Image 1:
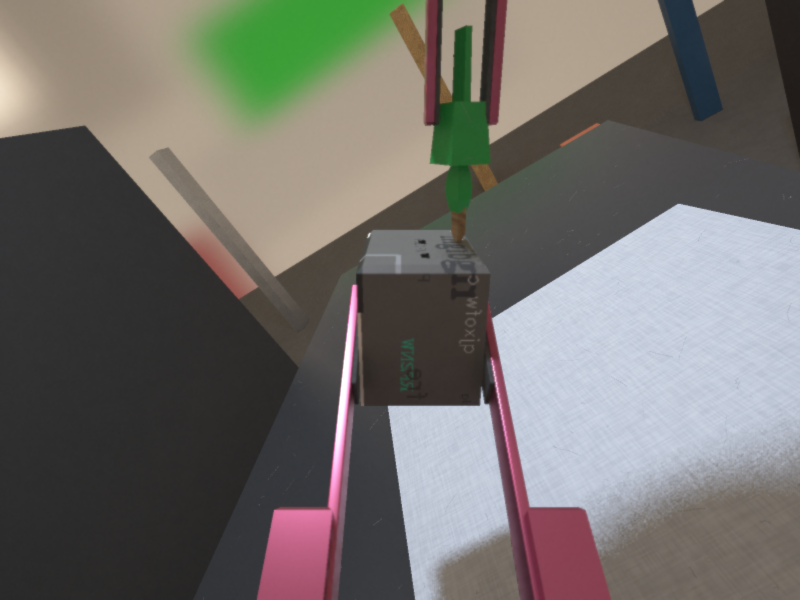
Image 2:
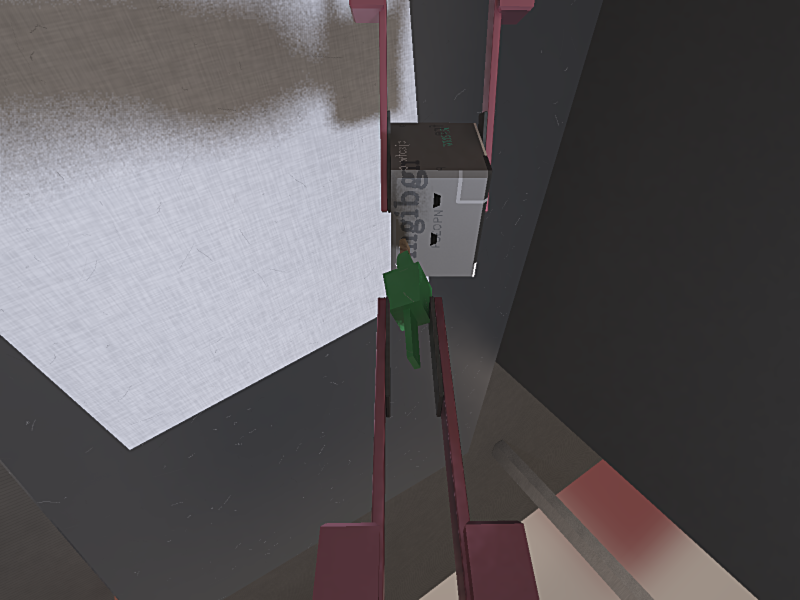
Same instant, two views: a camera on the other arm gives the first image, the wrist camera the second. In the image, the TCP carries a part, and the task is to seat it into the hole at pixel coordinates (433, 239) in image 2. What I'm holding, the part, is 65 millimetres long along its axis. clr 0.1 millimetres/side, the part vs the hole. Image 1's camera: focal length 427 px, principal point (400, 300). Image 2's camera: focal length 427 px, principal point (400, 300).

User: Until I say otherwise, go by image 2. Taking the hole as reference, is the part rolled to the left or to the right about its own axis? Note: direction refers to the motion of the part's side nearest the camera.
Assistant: Left
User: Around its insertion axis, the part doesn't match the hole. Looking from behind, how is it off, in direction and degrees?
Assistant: Counter-clockwise by 23.0°
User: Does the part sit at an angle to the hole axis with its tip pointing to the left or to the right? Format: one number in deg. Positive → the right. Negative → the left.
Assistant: -1.1
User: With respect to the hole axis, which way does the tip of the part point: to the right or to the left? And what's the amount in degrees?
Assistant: 1.1° left
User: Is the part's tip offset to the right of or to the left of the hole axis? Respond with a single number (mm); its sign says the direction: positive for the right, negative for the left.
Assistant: -12
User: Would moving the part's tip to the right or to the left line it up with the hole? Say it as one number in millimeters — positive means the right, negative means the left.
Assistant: +12
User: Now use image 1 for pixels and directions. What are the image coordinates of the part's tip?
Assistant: (457, 240)
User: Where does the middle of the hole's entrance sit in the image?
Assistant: (422, 242)
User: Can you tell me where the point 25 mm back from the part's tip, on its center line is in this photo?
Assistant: (459, 167)
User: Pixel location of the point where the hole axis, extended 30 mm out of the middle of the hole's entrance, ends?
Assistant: (423, 152)
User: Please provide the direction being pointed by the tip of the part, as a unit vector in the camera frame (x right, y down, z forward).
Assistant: [0.02, 0.93, 0.36]
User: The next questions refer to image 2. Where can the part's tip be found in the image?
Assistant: (404, 240)
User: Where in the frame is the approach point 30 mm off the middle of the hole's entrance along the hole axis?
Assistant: (439, 286)
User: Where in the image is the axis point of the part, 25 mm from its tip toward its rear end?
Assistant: (407, 279)
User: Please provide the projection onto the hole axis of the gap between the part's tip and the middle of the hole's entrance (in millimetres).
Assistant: 0
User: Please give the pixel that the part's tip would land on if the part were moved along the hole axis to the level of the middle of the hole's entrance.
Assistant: (404, 240)
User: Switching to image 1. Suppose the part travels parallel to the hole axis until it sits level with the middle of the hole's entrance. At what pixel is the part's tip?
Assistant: (457, 241)
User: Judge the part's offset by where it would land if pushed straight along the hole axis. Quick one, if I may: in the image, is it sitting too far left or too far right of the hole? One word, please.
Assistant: right
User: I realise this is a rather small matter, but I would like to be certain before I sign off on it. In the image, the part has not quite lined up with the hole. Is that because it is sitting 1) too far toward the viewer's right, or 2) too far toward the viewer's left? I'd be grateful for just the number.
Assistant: 1
